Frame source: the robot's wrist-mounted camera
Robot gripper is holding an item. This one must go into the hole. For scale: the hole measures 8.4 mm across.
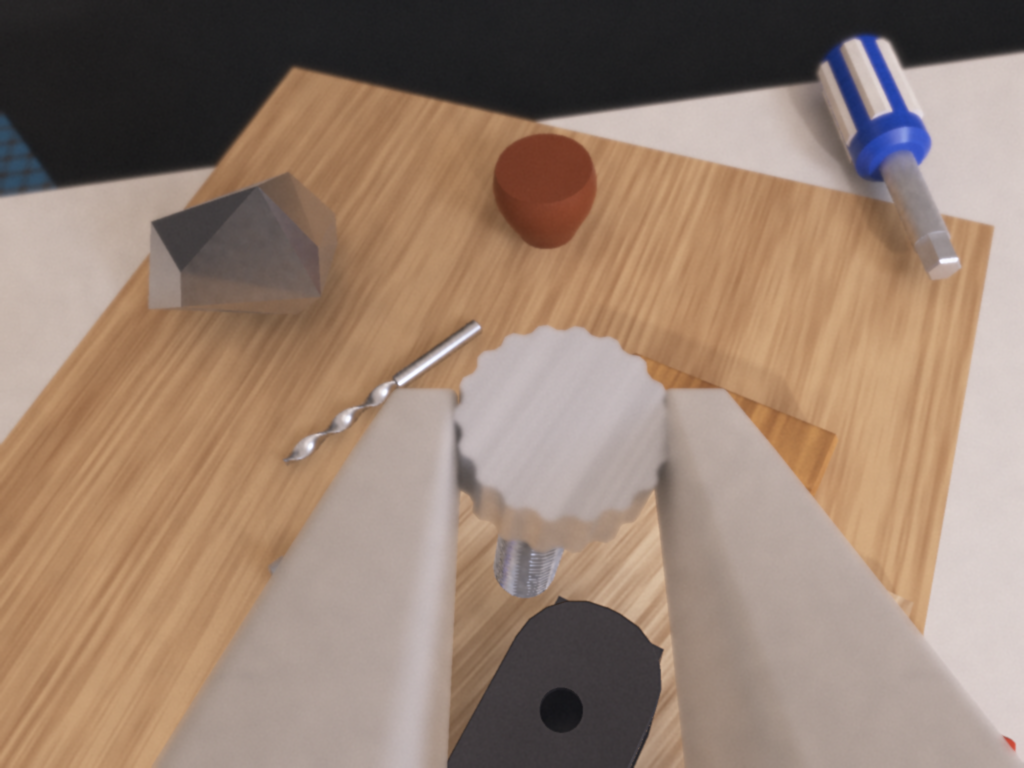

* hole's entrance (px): (561, 709)
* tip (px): (524, 568)
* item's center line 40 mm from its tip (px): (562, 428)
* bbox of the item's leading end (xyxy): [494, 540, 553, 598]
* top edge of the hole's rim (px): (560, 687)
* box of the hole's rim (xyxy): [539, 687, 583, 732]
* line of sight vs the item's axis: 18°
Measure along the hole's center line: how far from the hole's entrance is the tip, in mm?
Can't tell exactly from nearly end-on: probably 66 to 85 mm. A look from the side would settle it.
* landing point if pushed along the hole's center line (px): (547, 691)
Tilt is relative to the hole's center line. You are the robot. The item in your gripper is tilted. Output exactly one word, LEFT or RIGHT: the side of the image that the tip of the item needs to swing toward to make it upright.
RIGHT
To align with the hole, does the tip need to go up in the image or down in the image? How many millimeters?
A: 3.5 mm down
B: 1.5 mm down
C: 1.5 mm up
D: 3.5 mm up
A
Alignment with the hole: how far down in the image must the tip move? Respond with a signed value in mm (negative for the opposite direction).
+3.5
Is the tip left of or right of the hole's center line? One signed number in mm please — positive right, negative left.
-2.6
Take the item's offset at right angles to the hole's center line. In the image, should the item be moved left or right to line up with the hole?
Right
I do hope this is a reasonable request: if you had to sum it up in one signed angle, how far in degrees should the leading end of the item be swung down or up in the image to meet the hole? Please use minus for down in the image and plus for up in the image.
-2°
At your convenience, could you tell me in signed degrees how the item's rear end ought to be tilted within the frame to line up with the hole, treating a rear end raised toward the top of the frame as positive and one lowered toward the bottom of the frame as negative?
+2°
